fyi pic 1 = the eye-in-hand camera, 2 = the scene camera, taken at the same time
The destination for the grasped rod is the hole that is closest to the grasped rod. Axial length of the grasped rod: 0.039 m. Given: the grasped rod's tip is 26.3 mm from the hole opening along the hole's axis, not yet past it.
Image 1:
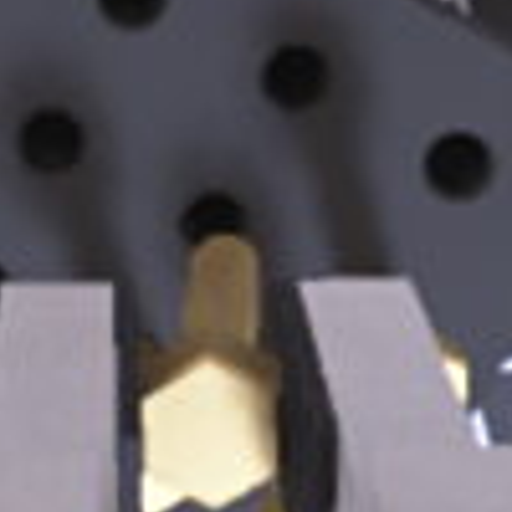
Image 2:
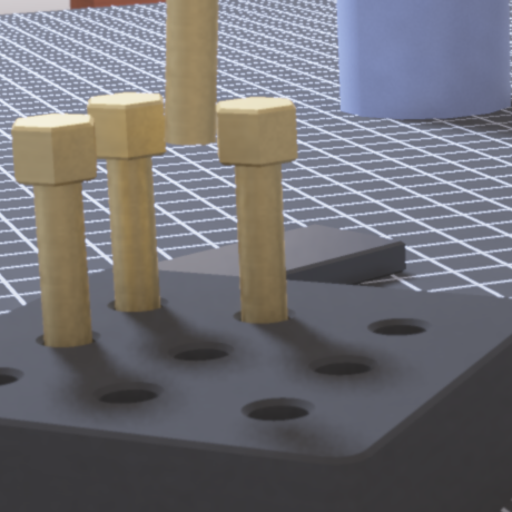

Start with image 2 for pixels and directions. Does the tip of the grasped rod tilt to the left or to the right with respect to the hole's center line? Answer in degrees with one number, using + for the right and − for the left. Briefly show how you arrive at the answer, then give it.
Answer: Tip at (190, 141)
10 mm back along its center line: (191, 55)
If it were straight, that would be at (185, 56)
The difference has a component of 6.0 px to the right
At about 8.68 px/mm, that's 6.0 / 8.68 = 0.7 mm
Its tail end leans asin(0.7 / 10) = 4° that way, so its tip points to the left
=> -4
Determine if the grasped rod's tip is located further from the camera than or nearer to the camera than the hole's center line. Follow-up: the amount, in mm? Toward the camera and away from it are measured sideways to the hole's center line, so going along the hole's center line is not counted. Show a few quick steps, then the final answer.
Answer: Image 2: tip at (190, 141), hole at (200, 351)
Image 1: tip at (225, 267), hole at (214, 226)
Let g be the gap along the axis, d the offset away from image 2's camera, and s the offset to the right in image 2
s ≈ 0.0 mm
In image 2 it looks 24.5 mm out along the axis: 0.96 g + 0.28 d = 24.5
In image 1 it looks 3.7 mm out along the axis: 0.25 g + 0.96 d - 0.13 s = 3.7
Solving: g = 26.4 mm, d = -3.0 mm
=> 3.0 mm nearer
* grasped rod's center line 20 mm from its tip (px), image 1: (218, 341)
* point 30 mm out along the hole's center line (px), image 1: (227, 312)
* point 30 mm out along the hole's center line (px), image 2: (187, 106)
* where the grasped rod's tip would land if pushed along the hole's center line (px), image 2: (201, 358)
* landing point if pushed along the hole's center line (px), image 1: (214, 198)
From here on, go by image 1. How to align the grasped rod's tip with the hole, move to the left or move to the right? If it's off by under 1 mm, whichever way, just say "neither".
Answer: neither
